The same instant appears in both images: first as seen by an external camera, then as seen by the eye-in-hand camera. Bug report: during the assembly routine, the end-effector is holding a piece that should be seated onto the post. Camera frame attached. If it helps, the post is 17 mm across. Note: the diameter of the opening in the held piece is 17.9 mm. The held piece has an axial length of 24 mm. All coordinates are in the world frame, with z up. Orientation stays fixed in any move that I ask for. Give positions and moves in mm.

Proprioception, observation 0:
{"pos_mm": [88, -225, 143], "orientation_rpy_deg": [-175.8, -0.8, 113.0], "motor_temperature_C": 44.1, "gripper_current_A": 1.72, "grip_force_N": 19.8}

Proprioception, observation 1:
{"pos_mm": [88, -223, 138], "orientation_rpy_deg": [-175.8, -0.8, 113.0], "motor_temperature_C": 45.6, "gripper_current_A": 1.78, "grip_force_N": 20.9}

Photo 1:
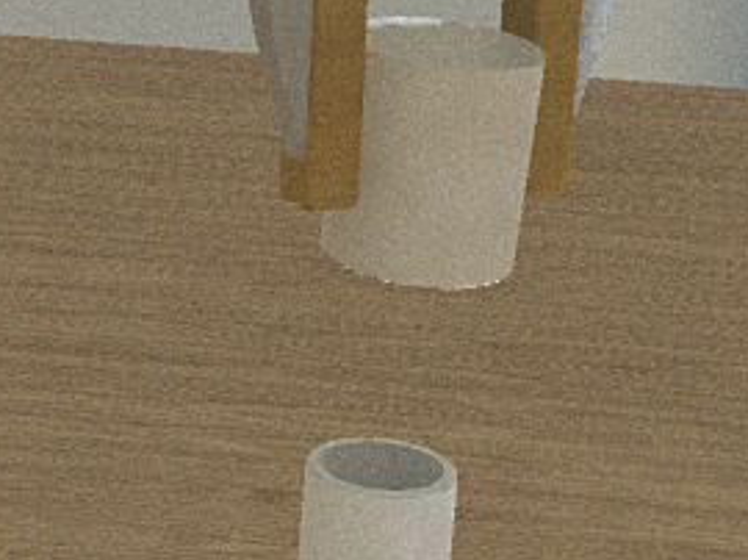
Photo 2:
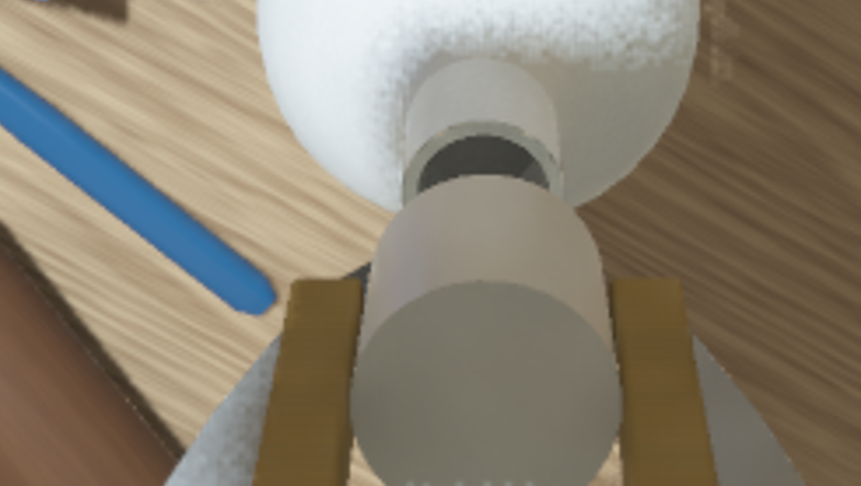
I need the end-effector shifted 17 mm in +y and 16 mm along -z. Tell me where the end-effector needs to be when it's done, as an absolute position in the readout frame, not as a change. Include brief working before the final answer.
Now at [88, -223, 138]
Move by [0, 17, -16]
x: 88 + 0 = 88
y: -223 + 17 = -206
z: 138 - 16 = 122
So: [88, -206, 122]
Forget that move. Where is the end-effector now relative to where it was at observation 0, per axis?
[0, 2, -5]
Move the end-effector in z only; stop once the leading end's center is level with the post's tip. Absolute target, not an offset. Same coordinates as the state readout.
[88, -223, 112]
